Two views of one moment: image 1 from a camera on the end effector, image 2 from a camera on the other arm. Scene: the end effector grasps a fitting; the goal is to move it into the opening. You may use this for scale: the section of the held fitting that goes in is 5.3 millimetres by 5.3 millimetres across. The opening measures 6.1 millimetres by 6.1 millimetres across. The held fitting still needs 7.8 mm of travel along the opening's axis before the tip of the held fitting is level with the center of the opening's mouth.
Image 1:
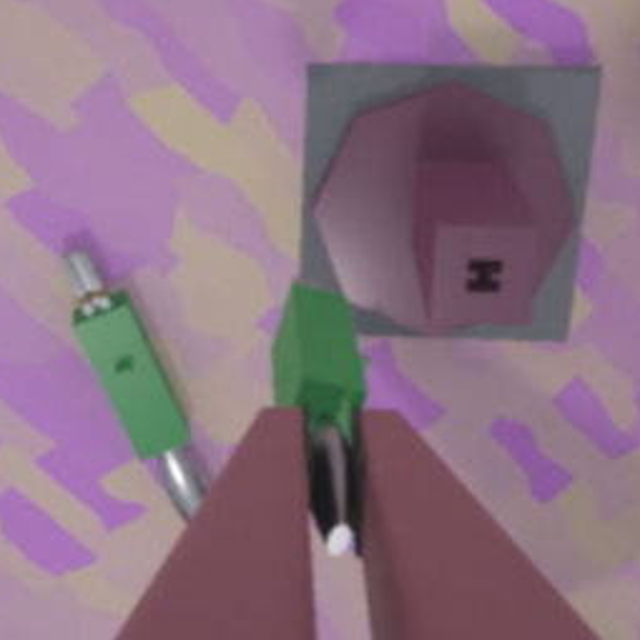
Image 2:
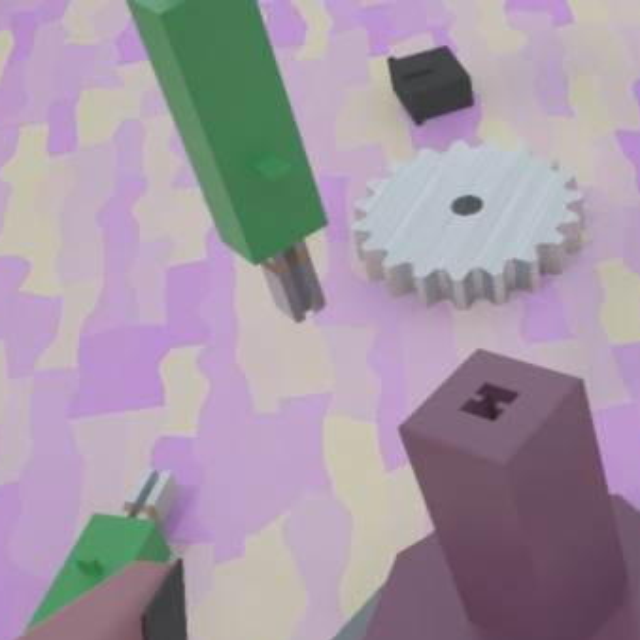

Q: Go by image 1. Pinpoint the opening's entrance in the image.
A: (484, 276)
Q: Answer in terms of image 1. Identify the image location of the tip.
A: (304, 292)
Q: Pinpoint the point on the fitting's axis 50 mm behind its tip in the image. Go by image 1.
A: (323, 431)
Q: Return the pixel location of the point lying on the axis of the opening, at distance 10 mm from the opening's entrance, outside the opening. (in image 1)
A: (492, 297)
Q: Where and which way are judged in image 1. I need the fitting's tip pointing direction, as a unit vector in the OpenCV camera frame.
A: [-0.07, -0.38, 0.92]
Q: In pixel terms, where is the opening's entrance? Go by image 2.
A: (489, 401)
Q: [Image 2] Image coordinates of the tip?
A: (303, 310)
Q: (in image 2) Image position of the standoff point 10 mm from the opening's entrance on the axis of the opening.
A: (472, 342)
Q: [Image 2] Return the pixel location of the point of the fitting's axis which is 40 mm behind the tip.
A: (208, 48)
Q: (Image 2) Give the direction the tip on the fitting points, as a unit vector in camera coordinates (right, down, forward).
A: [0.15, 0.70, 0.70]
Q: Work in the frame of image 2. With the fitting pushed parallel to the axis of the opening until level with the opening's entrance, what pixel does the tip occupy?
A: (320, 352)
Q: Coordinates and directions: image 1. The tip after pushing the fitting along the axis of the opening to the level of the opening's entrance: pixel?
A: (304, 275)
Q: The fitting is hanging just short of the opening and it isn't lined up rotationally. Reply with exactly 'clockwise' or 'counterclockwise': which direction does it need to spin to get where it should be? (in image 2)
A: counterclockwise
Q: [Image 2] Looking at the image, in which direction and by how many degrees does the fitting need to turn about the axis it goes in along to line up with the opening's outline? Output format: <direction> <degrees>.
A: counterclockwise 14
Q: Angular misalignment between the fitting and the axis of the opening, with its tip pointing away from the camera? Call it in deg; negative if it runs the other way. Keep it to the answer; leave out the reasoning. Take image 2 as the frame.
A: 2
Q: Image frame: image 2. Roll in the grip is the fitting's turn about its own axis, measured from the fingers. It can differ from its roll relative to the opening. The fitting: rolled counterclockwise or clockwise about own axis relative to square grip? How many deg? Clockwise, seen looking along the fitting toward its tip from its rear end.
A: clockwise, 14 degrees
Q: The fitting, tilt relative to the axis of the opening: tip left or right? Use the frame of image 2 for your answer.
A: left
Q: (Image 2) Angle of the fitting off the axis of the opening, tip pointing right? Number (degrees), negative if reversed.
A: -2
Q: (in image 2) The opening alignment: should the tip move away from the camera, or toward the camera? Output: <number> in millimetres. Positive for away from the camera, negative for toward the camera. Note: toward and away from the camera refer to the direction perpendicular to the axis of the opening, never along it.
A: -24.3
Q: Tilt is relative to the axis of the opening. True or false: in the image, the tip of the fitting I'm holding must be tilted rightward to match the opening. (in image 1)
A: True
